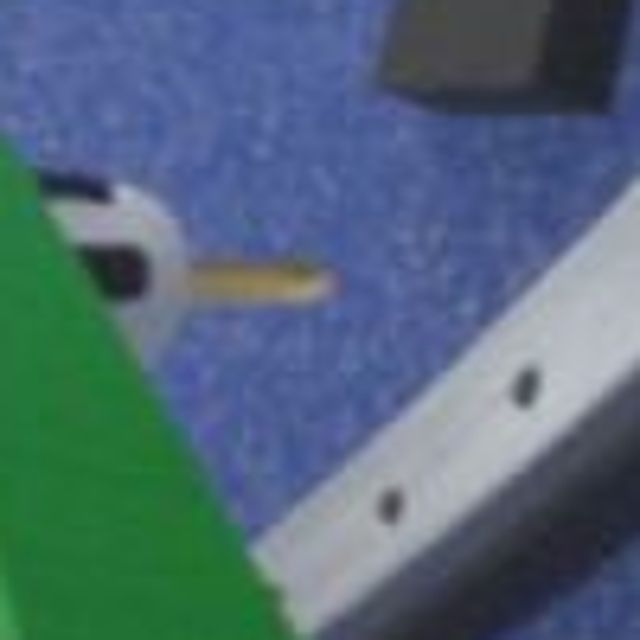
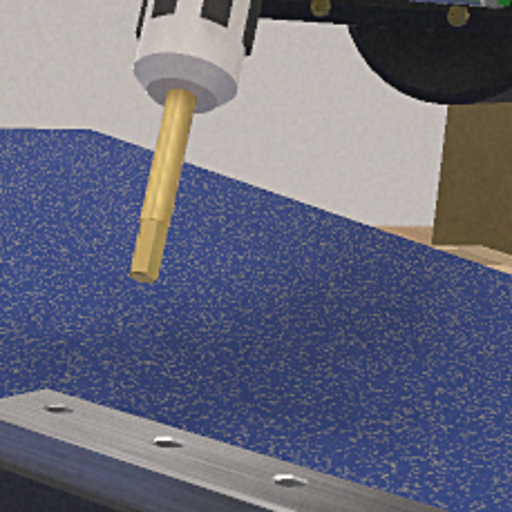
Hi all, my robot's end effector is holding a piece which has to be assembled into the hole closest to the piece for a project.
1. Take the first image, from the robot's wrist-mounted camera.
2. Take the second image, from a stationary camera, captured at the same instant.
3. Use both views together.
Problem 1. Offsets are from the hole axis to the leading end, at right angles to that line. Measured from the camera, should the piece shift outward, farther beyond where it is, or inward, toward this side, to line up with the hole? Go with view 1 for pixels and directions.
Inward
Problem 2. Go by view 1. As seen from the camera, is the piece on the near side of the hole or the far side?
far
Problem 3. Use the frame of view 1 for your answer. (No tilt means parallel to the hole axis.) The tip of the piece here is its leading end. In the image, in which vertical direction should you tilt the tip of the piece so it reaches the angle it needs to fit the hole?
Down
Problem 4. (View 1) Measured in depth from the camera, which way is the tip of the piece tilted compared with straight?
Away from the camera
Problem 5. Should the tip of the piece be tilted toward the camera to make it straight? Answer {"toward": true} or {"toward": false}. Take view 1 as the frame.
{"toward": true}
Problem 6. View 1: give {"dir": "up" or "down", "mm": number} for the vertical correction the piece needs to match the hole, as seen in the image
{"dir": "down", "mm": 6}
